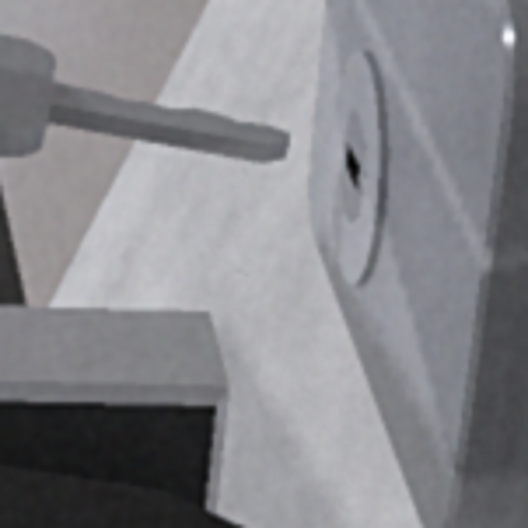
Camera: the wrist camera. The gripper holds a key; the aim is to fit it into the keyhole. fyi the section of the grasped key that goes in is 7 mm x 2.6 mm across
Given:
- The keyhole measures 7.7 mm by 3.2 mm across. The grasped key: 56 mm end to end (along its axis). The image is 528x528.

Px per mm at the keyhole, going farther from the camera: 1.8
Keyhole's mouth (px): (353, 166)
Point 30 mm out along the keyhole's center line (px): (93, 153)
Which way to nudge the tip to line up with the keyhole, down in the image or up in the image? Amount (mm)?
2.0 mm down
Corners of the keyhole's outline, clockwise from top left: (348, 141), (360, 166), (357, 192), (345, 166)
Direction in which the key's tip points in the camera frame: [0.98, 0.18, -0.03]
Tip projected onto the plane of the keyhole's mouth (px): (345, 148)
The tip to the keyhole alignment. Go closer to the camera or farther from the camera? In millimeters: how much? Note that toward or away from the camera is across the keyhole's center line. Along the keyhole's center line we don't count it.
4.9 mm closer
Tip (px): (287, 145)
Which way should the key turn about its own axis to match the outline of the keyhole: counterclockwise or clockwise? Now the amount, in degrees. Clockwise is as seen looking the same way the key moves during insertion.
Hard to tell from this view: somewhere between 1° counterclockwise and 29° counterclockwise. A closer look or another angle would help.
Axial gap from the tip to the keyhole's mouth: 6.8 mm
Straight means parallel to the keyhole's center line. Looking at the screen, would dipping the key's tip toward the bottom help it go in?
No
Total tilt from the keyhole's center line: 8°
